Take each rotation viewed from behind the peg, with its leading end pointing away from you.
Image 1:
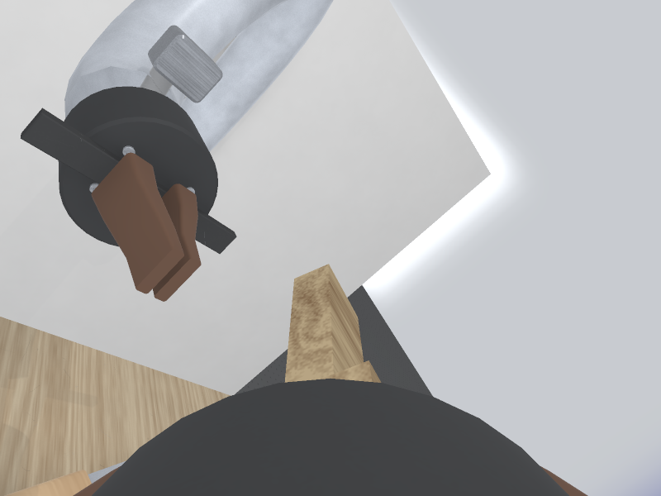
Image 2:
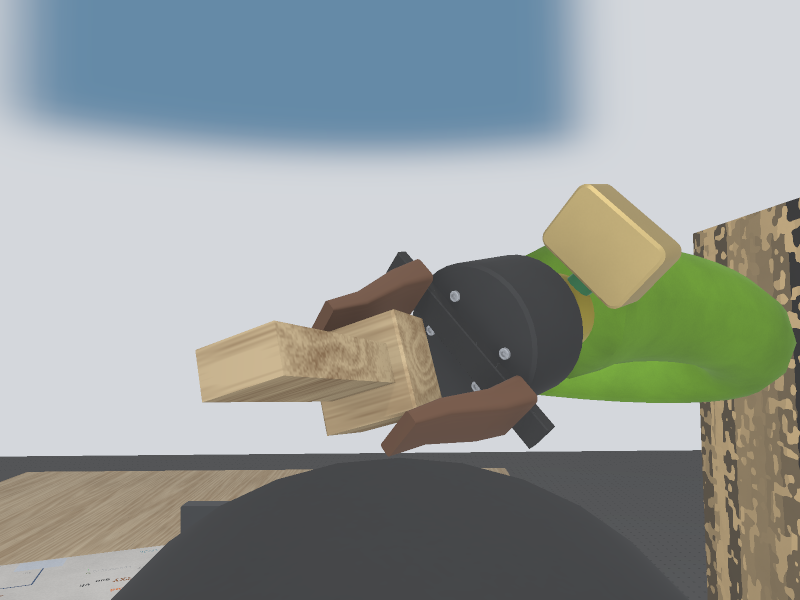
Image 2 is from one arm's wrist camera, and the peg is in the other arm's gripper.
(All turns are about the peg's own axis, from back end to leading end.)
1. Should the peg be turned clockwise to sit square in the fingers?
yes
